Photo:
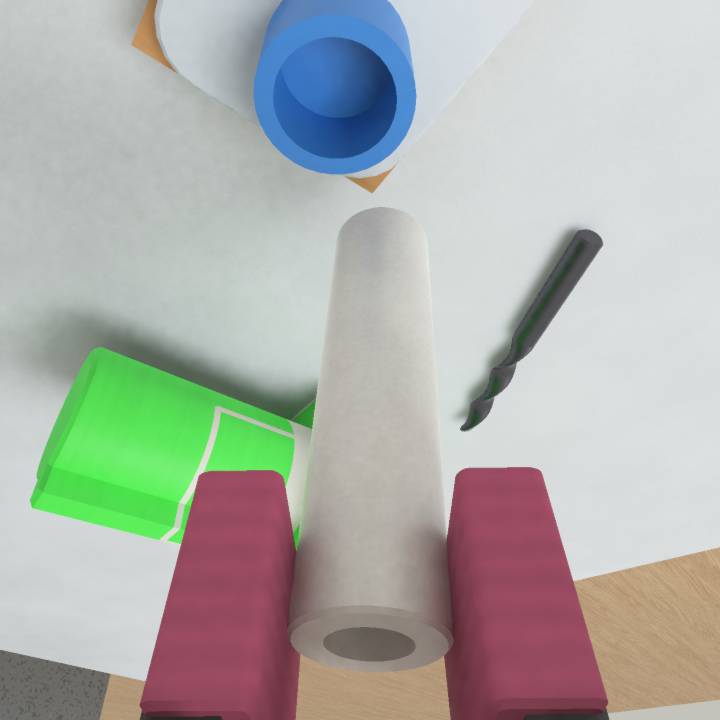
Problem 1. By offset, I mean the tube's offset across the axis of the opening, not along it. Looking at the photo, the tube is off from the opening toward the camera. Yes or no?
No
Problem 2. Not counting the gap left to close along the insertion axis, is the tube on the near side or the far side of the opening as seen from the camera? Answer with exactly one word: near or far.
far
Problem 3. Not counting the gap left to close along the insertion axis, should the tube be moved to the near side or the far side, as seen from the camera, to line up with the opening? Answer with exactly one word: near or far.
near
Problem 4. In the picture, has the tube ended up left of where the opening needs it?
No
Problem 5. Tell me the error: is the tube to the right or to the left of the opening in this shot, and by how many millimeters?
To the right, 7 millimeters
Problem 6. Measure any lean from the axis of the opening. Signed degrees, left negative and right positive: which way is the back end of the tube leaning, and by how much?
-3°
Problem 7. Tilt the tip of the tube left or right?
Left
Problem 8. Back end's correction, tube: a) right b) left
a
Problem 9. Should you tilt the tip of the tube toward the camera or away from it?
toward
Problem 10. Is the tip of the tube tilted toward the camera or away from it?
away
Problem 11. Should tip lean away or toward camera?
toward
